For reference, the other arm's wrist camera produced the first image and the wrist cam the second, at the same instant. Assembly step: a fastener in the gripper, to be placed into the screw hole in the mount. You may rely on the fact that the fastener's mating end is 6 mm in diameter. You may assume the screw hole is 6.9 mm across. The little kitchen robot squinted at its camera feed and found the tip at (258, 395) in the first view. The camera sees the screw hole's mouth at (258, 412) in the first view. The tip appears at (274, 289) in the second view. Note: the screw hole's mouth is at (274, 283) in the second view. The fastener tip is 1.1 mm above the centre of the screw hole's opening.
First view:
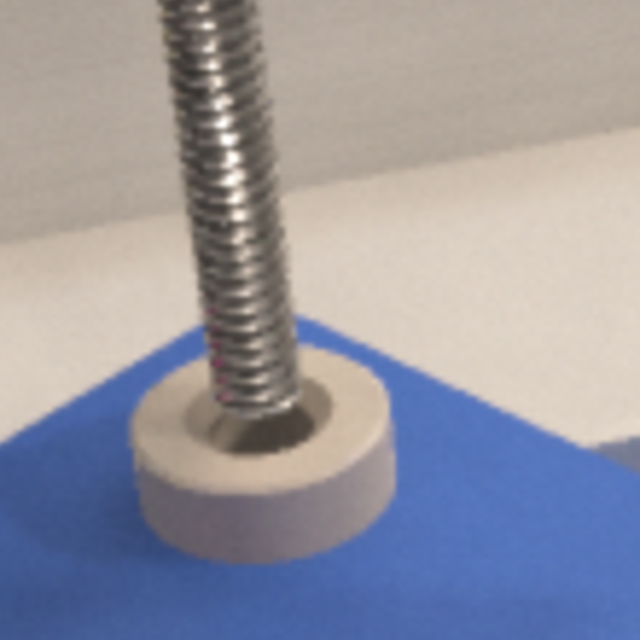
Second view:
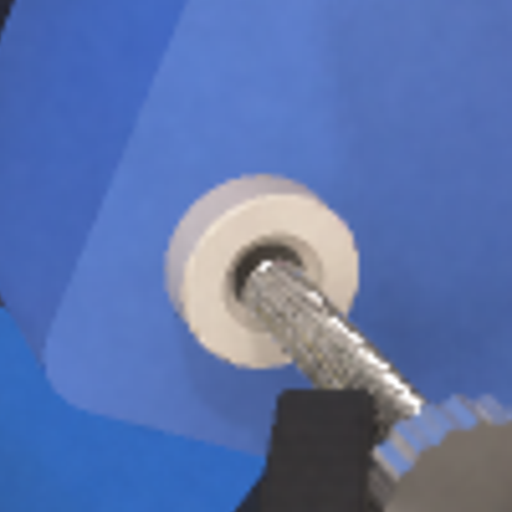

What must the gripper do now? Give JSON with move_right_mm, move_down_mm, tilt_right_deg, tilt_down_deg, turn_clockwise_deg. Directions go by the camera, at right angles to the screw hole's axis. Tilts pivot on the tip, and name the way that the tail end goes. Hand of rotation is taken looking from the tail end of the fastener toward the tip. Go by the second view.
{"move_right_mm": 0.4, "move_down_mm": 0.0, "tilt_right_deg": 0, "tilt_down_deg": 0, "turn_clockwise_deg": 0}
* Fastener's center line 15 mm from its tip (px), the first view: (231, 190)
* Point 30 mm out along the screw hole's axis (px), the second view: (401, 424)
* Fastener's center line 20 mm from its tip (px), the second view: (355, 378)
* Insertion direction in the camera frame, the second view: [-0.40, -0.35, 0.85]
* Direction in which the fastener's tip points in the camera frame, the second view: [-0.40, -0.35, 0.85]
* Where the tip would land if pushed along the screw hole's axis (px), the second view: (270, 284)
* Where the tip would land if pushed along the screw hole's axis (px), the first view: (260, 409)
